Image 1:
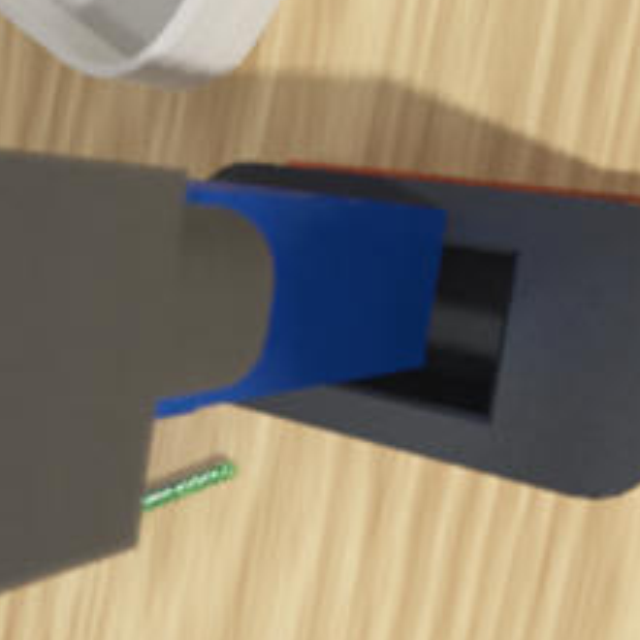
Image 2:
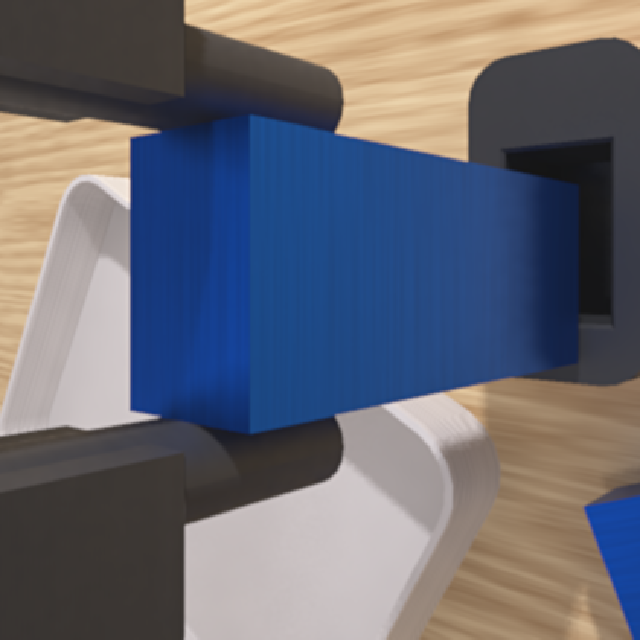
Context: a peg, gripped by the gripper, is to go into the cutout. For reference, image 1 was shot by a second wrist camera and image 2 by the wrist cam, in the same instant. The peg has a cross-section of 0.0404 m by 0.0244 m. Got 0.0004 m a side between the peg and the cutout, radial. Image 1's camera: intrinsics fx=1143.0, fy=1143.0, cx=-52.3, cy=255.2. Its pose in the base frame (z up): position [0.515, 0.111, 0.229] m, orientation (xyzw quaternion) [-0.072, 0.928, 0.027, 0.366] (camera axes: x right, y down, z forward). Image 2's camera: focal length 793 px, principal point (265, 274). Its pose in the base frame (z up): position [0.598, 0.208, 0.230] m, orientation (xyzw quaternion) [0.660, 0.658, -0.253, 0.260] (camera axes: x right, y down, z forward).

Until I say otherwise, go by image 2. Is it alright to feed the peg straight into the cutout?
No. Move the peg 9.4 mm up in the image and 5.4 mm toward the camera. Then slide it straight in.
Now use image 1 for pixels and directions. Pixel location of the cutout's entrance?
(365, 311)
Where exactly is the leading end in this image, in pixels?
(312, 267)
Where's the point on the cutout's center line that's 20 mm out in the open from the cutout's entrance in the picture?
(310, 315)
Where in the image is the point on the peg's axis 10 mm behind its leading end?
(284, 267)
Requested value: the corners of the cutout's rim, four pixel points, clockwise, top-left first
(262, 218), (512, 253), (484, 418), (241, 359)
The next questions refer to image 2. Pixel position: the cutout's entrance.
(554, 235)
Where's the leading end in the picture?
(526, 274)
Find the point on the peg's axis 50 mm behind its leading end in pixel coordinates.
(413, 274)
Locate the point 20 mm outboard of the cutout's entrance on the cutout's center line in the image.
(516, 232)
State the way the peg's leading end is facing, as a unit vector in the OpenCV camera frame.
[0.68, 0.00, 0.74]
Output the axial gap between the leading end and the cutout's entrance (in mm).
2.2 mm
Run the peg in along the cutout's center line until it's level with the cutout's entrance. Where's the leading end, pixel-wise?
(530, 274)
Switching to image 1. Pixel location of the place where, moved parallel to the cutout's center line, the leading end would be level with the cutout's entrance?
(318, 267)
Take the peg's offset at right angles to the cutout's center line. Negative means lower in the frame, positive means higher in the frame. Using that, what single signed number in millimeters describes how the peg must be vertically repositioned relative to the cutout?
-7.6 mm
